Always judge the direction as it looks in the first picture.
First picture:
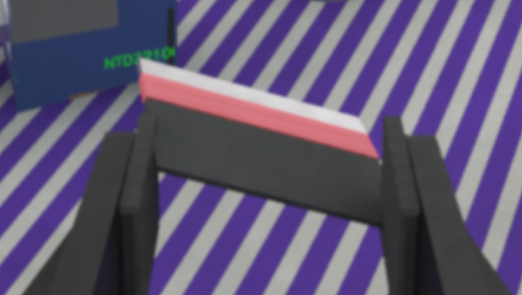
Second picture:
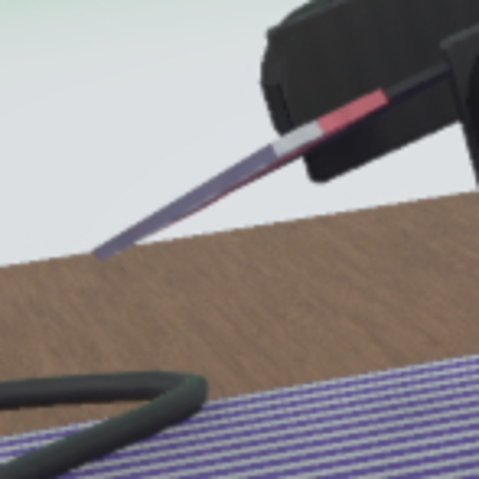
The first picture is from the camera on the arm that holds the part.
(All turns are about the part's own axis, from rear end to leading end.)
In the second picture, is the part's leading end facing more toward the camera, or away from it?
toward
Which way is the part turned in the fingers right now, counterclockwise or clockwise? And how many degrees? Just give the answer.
clockwise, 19 degrees
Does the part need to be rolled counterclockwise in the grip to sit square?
yes
